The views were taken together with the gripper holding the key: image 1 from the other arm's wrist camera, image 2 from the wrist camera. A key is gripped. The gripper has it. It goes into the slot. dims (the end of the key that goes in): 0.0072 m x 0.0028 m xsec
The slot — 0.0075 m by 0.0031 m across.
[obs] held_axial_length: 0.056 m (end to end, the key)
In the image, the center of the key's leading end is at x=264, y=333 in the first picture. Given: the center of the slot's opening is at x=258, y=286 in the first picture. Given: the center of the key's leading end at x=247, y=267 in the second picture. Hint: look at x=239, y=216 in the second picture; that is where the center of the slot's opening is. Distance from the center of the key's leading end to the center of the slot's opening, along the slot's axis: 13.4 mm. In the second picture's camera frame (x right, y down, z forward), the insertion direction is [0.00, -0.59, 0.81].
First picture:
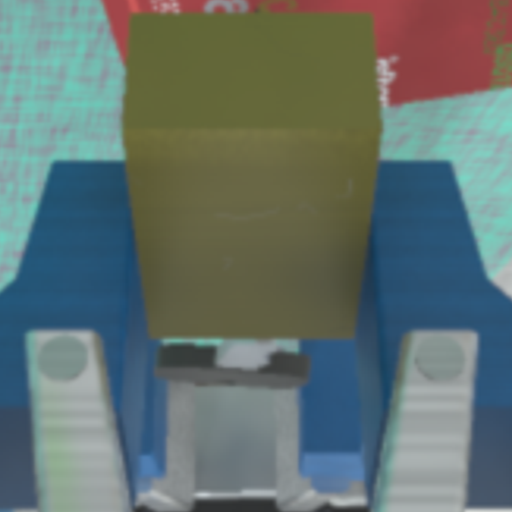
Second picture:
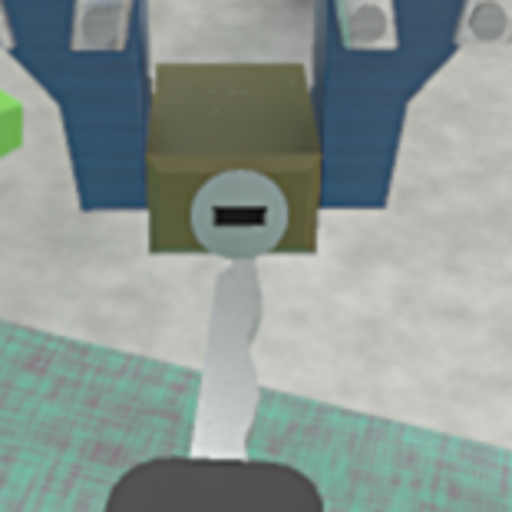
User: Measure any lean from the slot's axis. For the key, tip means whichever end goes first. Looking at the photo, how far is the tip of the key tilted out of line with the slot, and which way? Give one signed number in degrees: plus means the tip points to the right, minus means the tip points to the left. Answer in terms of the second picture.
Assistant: 7.7°

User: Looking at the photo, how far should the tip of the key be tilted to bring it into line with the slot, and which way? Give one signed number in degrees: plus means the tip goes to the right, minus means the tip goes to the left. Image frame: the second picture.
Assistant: -7.7°
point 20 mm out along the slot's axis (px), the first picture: x=257, y=364
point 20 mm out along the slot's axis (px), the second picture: x=242, y=282
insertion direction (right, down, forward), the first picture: [0.00, -0.62, -0.78]

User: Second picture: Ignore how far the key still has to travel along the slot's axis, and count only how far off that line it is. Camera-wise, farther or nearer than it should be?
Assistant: Farther

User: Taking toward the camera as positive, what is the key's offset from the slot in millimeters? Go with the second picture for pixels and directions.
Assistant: -1 mm

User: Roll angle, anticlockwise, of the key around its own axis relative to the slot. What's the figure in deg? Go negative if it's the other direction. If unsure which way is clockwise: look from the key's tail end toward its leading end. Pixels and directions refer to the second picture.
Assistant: 2.9
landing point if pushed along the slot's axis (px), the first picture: x=264, y=279
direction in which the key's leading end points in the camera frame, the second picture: [0.11, -0.84, 0.53]
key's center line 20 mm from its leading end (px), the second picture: x=231, y=391

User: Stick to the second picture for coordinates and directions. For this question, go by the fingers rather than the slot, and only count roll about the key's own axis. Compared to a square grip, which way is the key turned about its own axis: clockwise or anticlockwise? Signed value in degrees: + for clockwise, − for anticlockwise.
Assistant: -4.4
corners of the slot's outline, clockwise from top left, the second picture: x=212, y=205, x=266, y=205, x=266, y=226, x=212, y=226

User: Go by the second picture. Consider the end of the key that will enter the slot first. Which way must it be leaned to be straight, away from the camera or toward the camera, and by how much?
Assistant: Away from the camera, 21.2°

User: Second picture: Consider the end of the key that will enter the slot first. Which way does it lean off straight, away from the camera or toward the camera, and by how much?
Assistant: Toward the camera, 21.2°
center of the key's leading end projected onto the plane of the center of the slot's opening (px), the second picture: x=245, y=223
